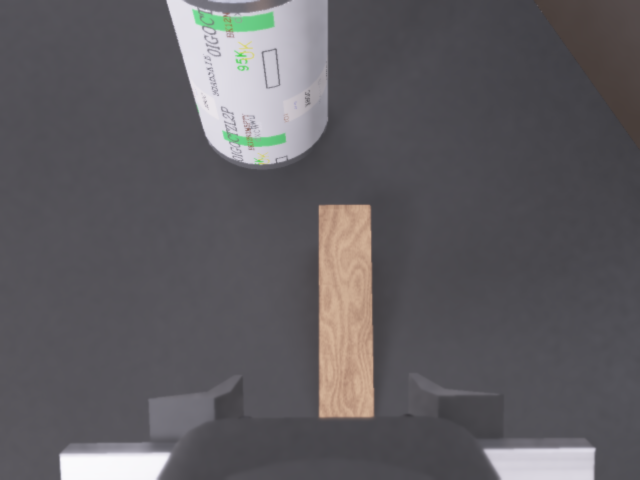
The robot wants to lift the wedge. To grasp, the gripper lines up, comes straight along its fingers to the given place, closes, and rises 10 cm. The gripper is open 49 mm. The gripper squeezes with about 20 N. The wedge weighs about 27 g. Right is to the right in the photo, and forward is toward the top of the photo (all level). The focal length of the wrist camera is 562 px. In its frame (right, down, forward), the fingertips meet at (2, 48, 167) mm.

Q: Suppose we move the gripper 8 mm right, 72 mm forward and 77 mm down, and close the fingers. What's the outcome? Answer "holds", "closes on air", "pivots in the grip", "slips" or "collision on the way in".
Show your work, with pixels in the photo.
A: Open fingertips: (290, 288) and (393, 287)
Their height above the table: 12 mm
Way in: clear.
The fingers overlap it by 16 mm from their tips.
Width at the pads: 23 mm
Once gripped, the pads press on it head-on.
Weight: about 27 g
Center of mass: (344, 289)
The pads can hold that.
Answer: holds

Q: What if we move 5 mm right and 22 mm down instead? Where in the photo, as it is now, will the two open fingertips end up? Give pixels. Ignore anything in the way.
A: (266, 418) and (414, 416)

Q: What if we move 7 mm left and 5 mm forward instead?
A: (221, 386) and (383, 384)
